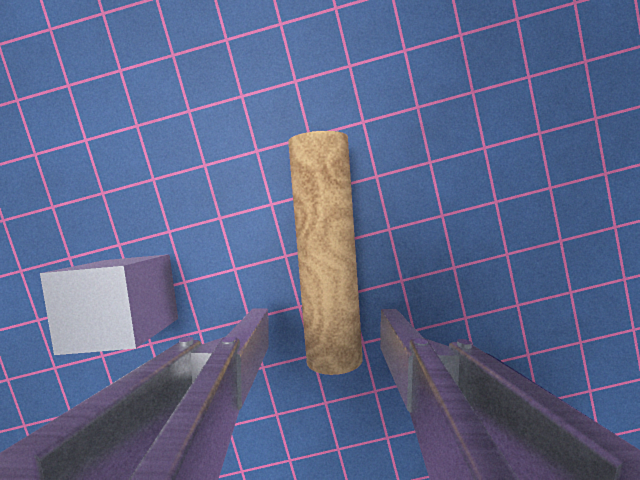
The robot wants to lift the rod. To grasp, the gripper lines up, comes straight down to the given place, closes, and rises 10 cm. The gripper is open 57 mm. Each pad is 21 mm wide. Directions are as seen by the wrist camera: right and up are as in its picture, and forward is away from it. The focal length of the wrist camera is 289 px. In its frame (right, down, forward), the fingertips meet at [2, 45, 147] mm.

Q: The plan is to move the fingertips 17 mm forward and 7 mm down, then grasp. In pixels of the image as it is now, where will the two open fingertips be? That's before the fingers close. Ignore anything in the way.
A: [274, 331] and [375, 332]

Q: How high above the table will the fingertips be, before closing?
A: 11 mm

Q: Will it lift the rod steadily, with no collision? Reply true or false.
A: true

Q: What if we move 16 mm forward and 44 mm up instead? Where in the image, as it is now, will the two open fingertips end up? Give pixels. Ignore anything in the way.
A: [273, 240] and [374, 241]

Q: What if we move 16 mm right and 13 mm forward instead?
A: [301, 321] and [404, 322]
